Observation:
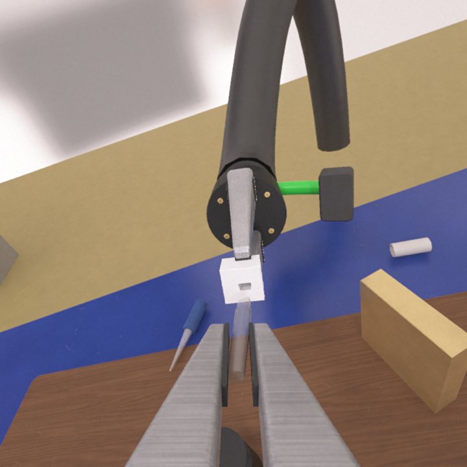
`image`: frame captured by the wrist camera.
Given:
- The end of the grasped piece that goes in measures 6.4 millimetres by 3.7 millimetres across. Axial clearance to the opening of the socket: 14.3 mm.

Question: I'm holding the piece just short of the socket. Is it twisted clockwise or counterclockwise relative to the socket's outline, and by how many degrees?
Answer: Counterclockwise, 18.4 degrees.
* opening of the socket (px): (245, 286)

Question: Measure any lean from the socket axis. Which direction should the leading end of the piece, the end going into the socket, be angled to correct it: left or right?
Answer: left

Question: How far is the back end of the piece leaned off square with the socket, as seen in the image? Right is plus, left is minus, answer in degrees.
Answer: -2.5°
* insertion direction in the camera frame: [0.05, -0.33, 0.94]
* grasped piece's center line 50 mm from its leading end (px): (235, 376)
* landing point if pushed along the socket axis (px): (245, 287)
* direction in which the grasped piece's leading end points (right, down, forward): [0.10, -0.33, 0.94]
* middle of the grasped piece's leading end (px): (244, 301)
